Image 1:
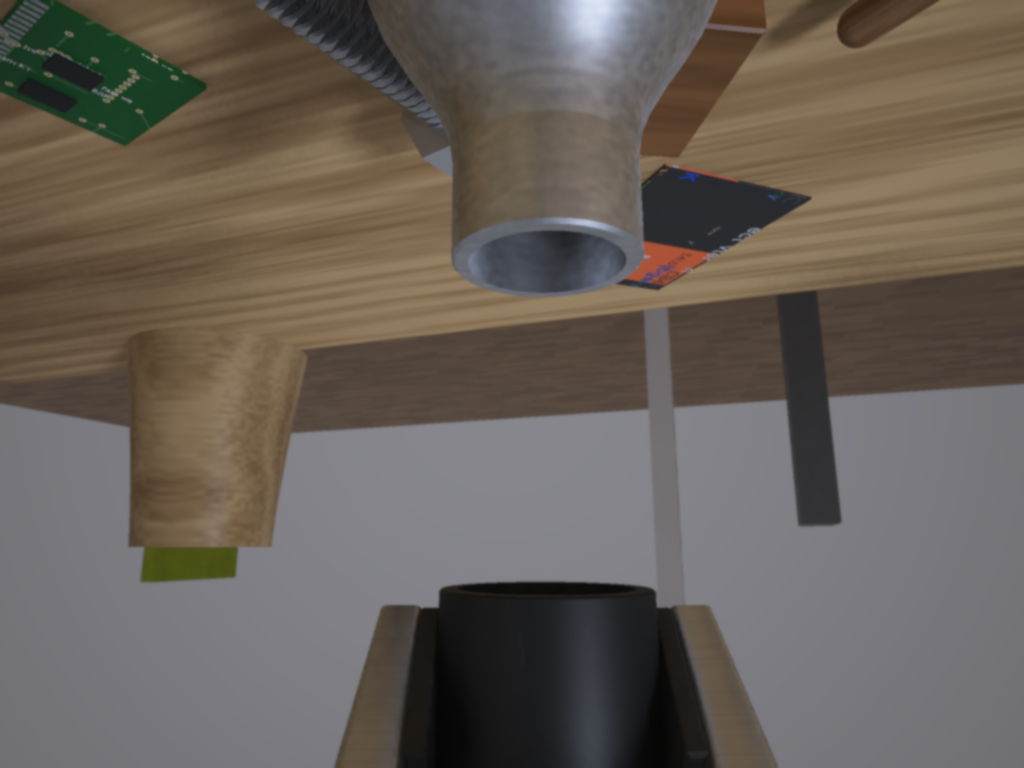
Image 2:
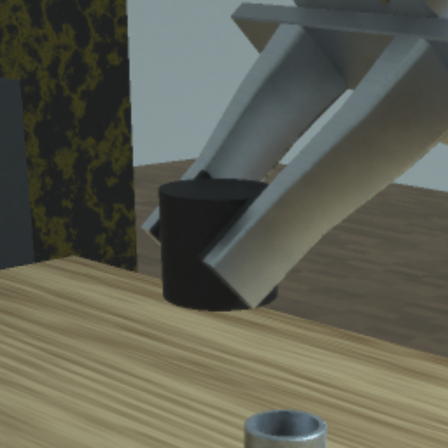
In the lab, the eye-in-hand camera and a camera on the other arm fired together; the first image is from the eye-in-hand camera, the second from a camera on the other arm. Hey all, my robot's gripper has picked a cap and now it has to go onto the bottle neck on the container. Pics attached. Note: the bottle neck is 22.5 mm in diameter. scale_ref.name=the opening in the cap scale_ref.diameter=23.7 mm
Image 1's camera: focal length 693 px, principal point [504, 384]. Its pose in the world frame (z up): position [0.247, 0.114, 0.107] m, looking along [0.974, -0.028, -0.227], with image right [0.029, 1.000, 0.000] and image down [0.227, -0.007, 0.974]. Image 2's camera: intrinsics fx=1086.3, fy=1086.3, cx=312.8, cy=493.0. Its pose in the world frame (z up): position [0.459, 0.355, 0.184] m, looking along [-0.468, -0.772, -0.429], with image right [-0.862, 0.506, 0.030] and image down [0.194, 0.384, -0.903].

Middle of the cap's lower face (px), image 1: [546, 588]
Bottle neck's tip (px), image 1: [546, 265]
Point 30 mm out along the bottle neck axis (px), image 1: [550, 525]
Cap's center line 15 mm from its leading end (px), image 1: [548, 710]
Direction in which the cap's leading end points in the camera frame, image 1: [0.00, -0.98, 0.22]
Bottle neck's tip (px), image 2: [285, 423]
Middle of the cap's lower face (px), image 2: [220, 295]
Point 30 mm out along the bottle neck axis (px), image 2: [287, 316]
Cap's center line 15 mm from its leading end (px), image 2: [219, 234]
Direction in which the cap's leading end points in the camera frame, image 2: [-0.02, 0.90, 0.43]
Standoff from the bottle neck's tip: 37.6 mm
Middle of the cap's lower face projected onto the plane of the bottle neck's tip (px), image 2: [221, 435]
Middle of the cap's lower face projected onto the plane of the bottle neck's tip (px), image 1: [542, 317]
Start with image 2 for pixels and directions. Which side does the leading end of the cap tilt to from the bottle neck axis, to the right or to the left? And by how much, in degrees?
1 deg right
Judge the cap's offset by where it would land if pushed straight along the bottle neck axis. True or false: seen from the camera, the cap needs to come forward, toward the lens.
False
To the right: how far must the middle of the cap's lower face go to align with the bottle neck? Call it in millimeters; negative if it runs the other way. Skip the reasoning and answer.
17.1
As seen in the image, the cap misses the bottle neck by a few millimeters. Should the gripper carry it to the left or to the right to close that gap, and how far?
To the right, 17.1 mm
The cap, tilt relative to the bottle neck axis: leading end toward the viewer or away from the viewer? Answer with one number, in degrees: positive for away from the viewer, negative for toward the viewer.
0
